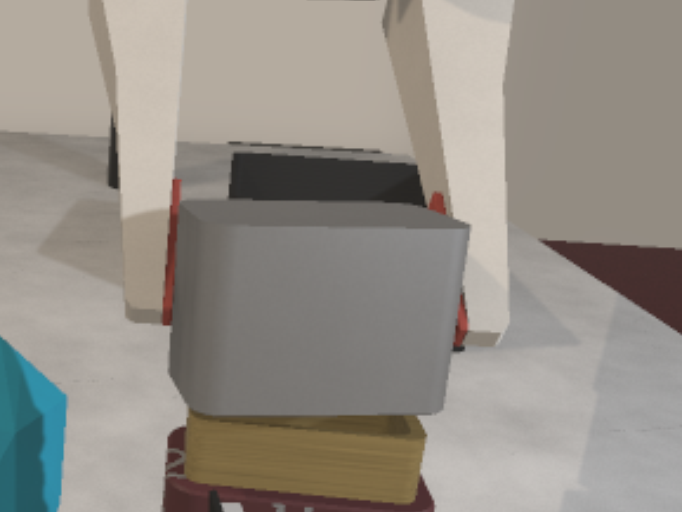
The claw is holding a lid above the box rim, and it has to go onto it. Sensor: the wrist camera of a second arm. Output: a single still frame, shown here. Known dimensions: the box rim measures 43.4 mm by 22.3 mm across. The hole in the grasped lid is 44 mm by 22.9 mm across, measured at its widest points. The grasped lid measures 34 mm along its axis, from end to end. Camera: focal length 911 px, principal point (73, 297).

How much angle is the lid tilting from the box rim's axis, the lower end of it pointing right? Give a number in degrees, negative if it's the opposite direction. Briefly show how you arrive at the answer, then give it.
Lower end at (300, 388)
30 mm back along its center line: (316, 234)
If it were straight, that would be at (320, 236)
The difference has a component of 4.1 px left
At about 5.7 px/mm, that's 4.1 / 5.7 = 0.7 mm
Its upper end leans asin(0.7 / 30) = 1° that way, so its lower end points right
Answer: 1

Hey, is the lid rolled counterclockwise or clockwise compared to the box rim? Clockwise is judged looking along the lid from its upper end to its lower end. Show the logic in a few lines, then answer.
Across its lower end, its midline runs from (176, 389) to (420, 388)
Matched to the box rim, that would run from (174, 379) to (430, 398)
So it's rolled about 13° counterclockwise
Answer: Counterclockwise

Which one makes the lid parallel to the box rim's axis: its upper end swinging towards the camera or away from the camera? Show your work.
If it were straight, the lid would be seen about 67° from end-on
It's seen about 70° from end-on
Its upper end leans 70 - 67 = 3° away from the camera, so its lower end points towards the camera
Answer: Towards

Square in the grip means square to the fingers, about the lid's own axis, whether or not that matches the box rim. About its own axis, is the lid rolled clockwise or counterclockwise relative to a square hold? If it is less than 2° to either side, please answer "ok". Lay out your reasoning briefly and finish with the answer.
Across its lower end, its midline runs from (176, 389) to (420, 388)
Square in the fingers, that would run from (174, 379) to (430, 398)
So it's rolled about 13° counterclockwise
Answer: Counterclockwise

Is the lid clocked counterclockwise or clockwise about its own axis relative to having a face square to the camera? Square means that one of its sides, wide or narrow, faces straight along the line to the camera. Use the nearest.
Counterclockwise

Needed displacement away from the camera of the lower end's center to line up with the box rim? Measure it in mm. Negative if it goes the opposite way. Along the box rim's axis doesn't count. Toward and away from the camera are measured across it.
3.1

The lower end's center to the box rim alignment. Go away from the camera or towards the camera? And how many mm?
Away, 3.1 mm

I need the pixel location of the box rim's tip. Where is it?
(302, 404)

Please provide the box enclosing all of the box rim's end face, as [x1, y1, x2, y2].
[190, 372, 430, 441]

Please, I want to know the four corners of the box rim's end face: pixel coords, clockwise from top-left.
(190, 372), (404, 391), (430, 441), (190, 418)

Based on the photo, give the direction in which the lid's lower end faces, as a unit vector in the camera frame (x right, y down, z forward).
[-0.03, 0.96, 0.27]

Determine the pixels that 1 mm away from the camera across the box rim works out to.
2.1

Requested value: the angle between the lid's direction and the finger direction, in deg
55°

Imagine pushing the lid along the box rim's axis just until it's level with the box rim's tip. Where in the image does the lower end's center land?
(297, 410)

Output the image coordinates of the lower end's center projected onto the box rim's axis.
(304, 383)
